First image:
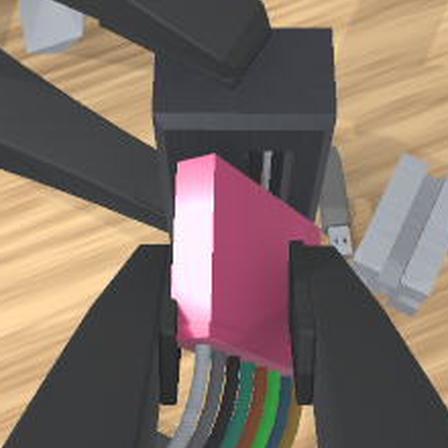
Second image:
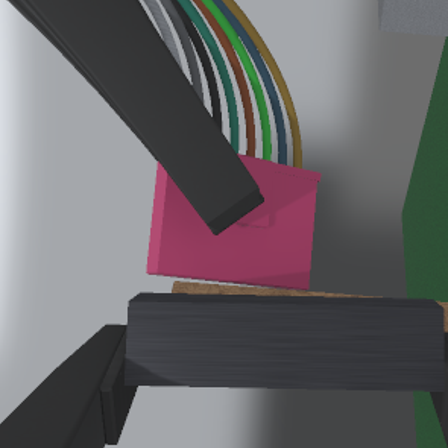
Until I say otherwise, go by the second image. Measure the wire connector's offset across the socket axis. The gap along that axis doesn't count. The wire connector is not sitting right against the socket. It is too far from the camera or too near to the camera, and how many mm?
Too near to the camera, by 1.8 mm.
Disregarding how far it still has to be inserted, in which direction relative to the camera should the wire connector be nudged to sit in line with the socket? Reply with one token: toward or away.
away
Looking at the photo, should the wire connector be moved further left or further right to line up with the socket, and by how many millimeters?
Further right, 8.5 mm
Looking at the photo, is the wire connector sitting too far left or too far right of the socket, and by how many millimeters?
Too far left, 8.5 mm
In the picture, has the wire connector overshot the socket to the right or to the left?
It has overshot to the left.
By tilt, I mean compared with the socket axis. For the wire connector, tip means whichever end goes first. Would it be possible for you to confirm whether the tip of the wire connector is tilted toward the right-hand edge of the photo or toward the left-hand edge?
It is tilted toward the left-hand edge.
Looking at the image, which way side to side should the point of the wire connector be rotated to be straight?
Right
